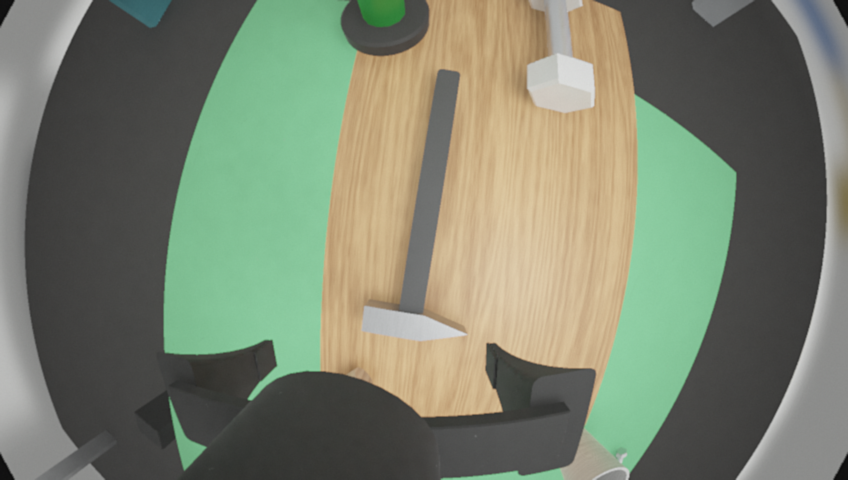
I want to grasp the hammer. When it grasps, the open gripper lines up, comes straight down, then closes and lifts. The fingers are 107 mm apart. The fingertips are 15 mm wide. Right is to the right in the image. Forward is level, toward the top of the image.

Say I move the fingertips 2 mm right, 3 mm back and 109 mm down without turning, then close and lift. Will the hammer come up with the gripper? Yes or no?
No

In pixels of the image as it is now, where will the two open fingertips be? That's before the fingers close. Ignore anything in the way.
(336, 305) and (462, 304)
